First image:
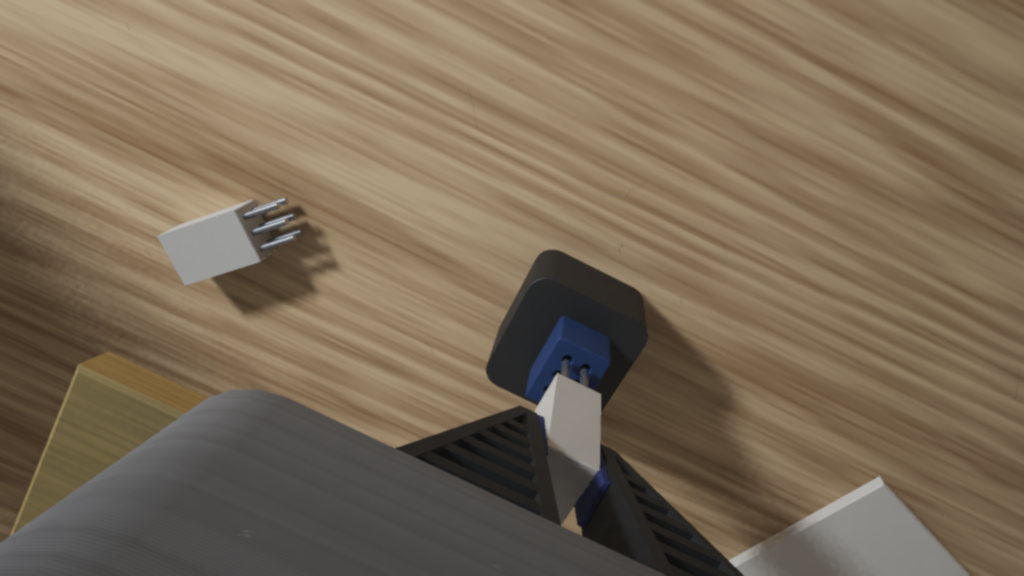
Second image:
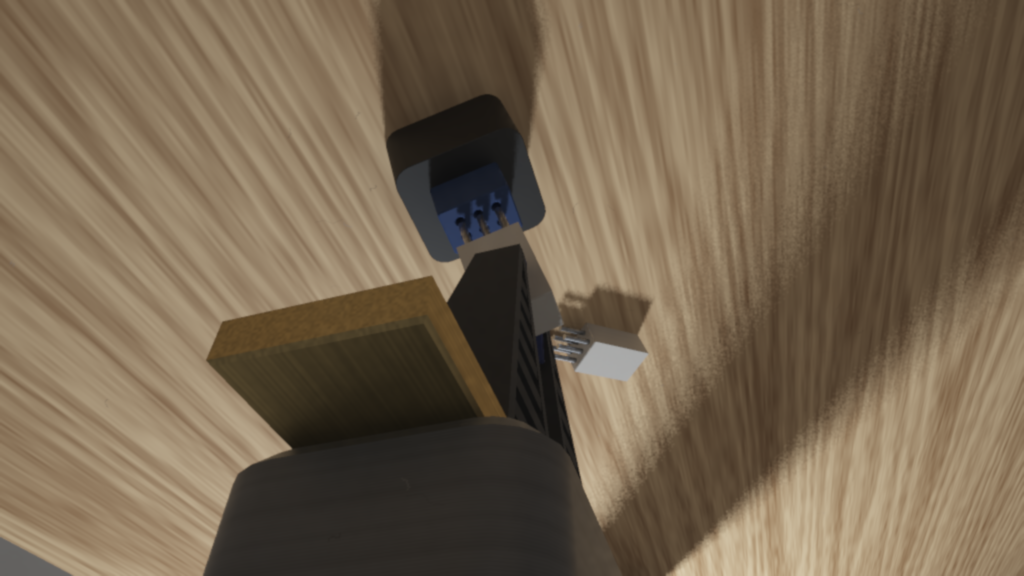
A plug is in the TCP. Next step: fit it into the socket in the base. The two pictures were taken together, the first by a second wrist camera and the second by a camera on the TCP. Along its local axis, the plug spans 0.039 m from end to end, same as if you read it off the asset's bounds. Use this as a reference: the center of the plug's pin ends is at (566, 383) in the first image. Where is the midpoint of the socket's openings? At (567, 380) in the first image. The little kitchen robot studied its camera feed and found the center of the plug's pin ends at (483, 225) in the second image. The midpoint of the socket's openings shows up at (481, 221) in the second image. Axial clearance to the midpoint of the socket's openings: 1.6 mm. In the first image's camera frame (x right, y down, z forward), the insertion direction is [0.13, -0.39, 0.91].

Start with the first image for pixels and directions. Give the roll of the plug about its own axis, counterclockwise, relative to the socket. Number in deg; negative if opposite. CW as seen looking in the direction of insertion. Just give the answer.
0

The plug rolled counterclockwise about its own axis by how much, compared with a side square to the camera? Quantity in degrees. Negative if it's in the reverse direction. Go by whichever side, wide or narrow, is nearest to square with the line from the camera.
-22
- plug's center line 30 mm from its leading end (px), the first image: (557, 459)
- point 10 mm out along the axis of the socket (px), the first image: (564, 401)
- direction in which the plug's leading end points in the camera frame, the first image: [0.13, -0.40, 0.91]
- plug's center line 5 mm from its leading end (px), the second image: (487, 235)
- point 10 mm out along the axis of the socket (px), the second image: (490, 243)
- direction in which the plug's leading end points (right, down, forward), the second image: [-0.26, -0.62, 0.74]
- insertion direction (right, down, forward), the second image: [-0.26, -0.62, 0.74]
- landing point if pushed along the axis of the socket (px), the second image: (481, 221)
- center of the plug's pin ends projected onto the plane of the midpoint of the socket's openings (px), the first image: (566, 379)
